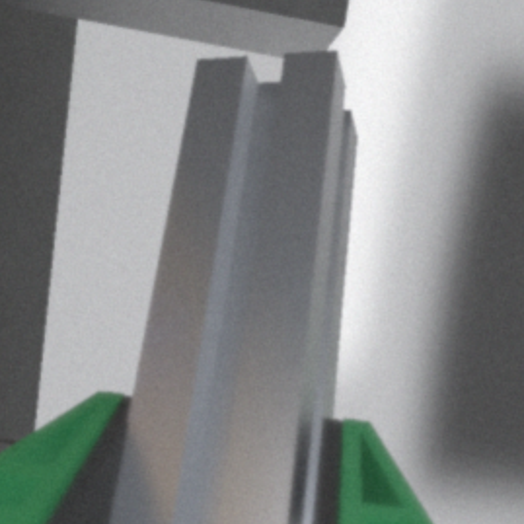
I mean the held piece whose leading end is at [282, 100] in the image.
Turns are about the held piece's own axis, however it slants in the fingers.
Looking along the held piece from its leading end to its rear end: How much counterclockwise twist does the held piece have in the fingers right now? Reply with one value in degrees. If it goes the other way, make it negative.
-12
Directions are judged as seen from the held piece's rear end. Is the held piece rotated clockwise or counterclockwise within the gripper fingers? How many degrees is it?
Counterclockwise, 12 degrees
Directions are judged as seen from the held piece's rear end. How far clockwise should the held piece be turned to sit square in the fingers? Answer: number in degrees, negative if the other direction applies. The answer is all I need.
12
